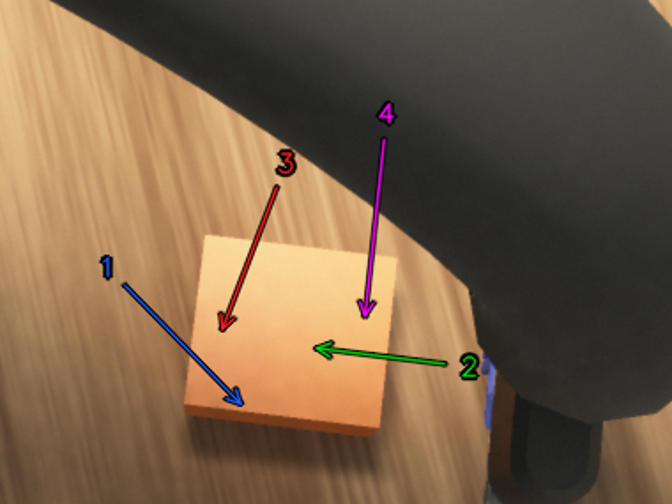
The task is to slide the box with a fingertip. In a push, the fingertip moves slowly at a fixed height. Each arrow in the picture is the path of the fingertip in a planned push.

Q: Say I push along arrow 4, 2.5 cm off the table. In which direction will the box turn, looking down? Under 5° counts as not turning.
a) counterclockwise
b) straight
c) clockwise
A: c
